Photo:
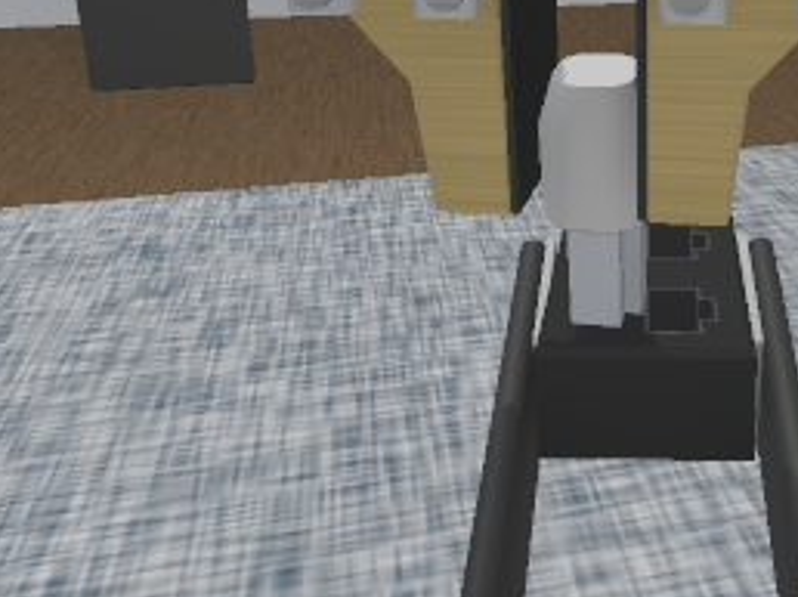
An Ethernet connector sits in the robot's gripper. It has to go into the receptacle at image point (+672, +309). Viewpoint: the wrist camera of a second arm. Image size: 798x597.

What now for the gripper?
Tilt the Ethernet connector's tail end 6° away from the camera, pivoting on its tip. Twist it 7° counterclockwise, as seen from its tail end. Shift the Ethernet connector 9 mm right and 1 mm away from the camera. Then slide it straight in.
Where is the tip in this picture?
[604, 301]
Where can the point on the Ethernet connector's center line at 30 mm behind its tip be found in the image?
[597, 98]
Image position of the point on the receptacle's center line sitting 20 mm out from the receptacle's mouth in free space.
[672, 175]
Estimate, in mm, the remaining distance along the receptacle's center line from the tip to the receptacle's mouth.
2 mm
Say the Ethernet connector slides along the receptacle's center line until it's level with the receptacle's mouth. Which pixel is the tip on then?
[604, 315]
